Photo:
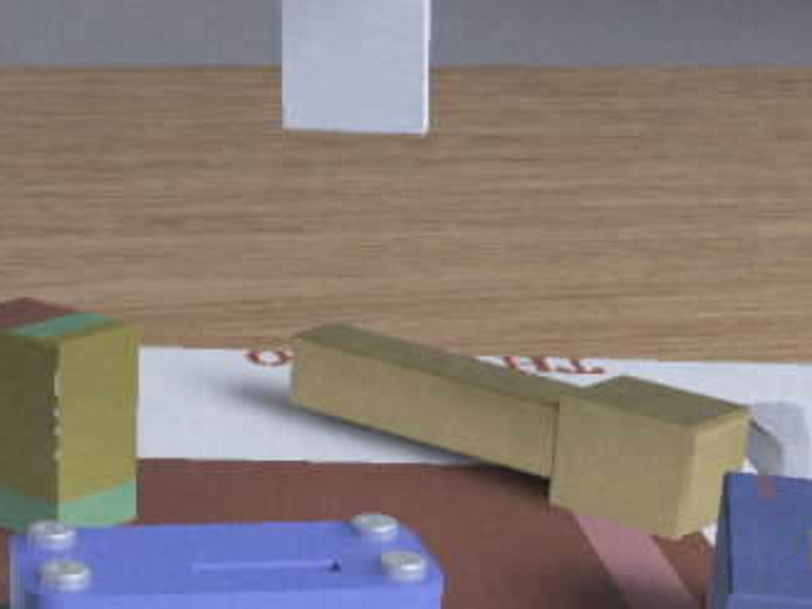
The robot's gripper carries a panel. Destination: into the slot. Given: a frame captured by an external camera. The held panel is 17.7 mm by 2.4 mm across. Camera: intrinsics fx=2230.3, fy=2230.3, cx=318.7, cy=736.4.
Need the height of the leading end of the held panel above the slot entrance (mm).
57.2 mm
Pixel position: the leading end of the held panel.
(355,130)
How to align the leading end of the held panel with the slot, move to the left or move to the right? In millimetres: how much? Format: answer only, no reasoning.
left, 8.3 mm
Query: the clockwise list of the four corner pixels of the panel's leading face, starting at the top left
(283,129), (288,126), (427,131), (423,135)
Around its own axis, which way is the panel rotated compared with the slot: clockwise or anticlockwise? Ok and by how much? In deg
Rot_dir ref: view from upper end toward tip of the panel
clockwise, 28.1°
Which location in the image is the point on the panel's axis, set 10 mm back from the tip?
(355,46)
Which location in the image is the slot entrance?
(267,567)
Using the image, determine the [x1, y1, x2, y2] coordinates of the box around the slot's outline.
[196, 561, 337, 573]
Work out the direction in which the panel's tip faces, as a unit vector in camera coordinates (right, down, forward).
[0.01, 0.91, 0.42]
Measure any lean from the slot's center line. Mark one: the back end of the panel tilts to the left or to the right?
left
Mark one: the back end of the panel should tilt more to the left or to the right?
right
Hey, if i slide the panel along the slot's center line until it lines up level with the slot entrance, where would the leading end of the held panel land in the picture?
(329,567)
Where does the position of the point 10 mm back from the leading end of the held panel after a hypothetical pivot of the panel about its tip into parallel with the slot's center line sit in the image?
(359,46)
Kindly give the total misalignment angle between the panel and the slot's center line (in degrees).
3.4°
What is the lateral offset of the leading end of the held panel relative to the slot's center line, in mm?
8.4 mm
